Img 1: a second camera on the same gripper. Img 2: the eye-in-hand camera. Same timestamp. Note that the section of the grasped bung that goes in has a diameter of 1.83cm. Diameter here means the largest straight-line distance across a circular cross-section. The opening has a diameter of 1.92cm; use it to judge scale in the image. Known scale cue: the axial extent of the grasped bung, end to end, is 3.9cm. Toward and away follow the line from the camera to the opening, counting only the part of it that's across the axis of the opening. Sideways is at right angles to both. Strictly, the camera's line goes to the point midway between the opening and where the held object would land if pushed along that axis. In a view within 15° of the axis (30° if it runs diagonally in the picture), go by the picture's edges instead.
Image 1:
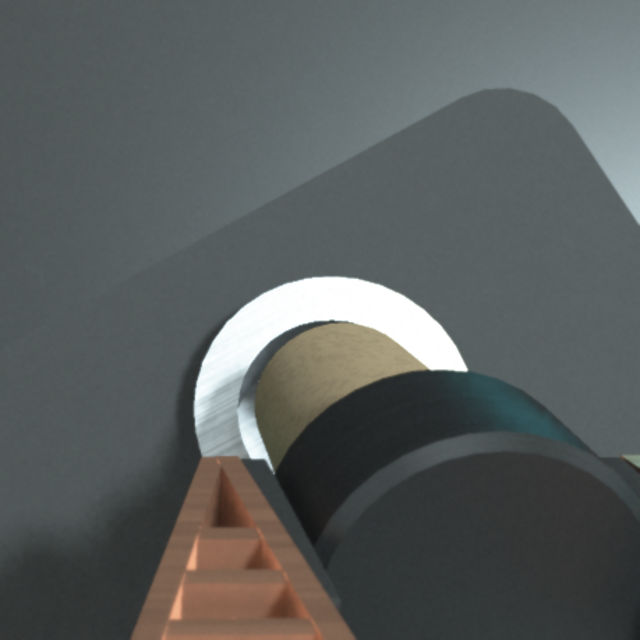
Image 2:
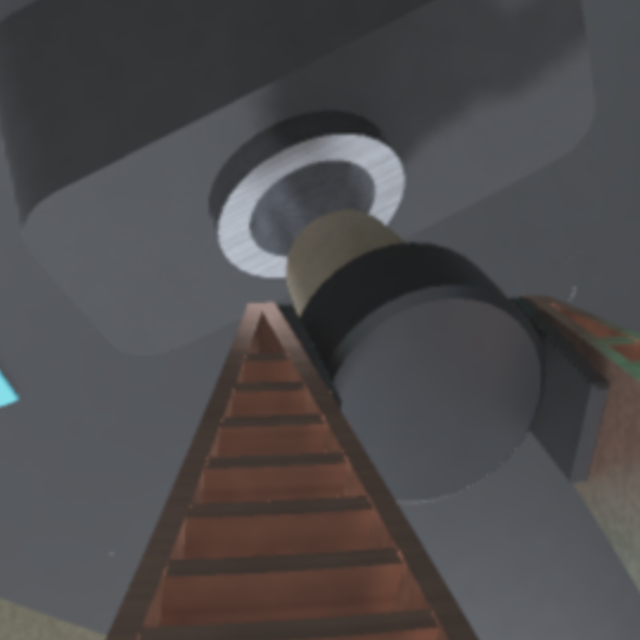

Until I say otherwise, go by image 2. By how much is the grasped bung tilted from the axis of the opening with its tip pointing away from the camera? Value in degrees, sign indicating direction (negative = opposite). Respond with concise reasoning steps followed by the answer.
If it were straight, the grasped bung would be seen about 55° from end-on
It's seen about 26° from end-on
Its tail end leans 55 - 26 = 29° nearer to the camera, so its tip points further from the camera
Answer: 29
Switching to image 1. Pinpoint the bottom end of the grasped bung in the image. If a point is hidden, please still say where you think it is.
x=337, y=402
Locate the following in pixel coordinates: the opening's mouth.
x=332, y=412
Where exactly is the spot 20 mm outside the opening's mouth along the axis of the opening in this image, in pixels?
x=351, y=392
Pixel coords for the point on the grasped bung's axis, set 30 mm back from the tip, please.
x=443, y=549
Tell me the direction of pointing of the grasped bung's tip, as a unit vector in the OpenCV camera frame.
[-0.02, -0.28, 0.96]
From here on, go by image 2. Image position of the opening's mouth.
x=313, y=210
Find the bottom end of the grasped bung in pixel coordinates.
x=343, y=265
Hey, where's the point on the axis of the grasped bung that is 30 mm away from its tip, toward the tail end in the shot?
x=410, y=366
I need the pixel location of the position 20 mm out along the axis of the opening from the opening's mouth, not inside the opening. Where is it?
x=365, y=318
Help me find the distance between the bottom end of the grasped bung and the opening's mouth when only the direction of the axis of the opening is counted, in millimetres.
10.7 mm
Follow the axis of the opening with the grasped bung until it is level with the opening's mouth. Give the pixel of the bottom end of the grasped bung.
x=315, y=210
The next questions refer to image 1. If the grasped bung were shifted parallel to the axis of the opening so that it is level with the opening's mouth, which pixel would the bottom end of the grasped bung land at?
x=328, y=411
